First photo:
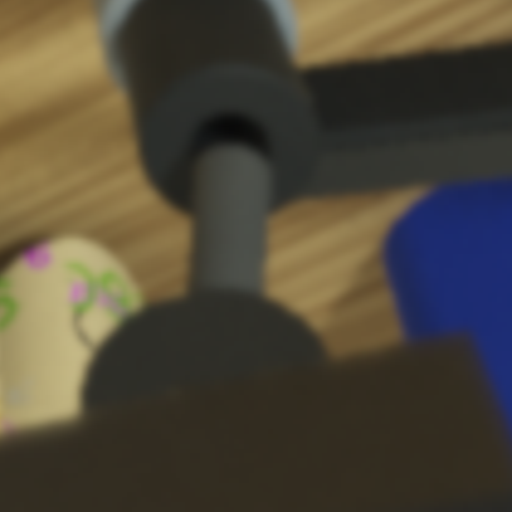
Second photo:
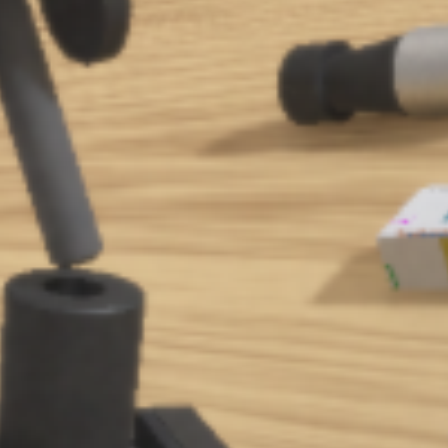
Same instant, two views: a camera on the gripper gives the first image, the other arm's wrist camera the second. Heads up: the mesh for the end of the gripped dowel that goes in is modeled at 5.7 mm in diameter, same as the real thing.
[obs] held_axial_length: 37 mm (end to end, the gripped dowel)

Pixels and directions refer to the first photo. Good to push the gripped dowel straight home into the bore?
Not yet. Swing the gripped dowel's back end 14° right and 16° toward the camera, pivoting on its tip. Then guide it straight in.
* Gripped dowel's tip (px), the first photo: (233, 162)
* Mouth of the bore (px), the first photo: (229, 149)
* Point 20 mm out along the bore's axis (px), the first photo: (270, 294)
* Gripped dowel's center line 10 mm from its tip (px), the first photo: (227, 264)
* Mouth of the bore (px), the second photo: (74, 287)
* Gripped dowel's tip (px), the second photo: (79, 262)
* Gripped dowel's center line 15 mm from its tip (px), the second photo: (37, 126)
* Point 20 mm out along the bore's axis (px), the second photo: (88, 99)
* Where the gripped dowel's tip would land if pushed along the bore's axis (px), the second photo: (77, 287)
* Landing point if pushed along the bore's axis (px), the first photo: (228, 145)
